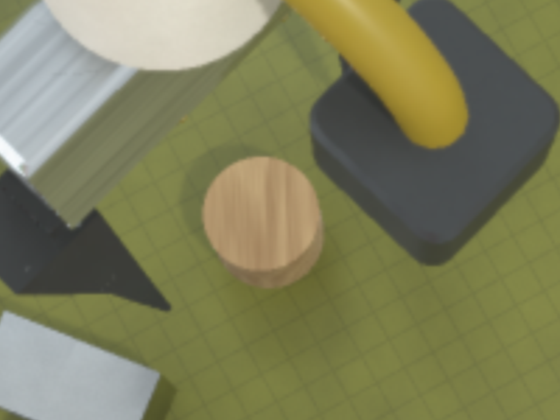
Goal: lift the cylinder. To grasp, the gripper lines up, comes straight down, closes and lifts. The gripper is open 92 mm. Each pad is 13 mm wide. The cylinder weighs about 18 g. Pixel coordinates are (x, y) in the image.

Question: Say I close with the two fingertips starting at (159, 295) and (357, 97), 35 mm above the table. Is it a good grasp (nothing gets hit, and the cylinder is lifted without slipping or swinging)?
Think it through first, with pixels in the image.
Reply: Way in: clear.
Between the pads: nothing. They close 10 mm short of it.
Answer: No.
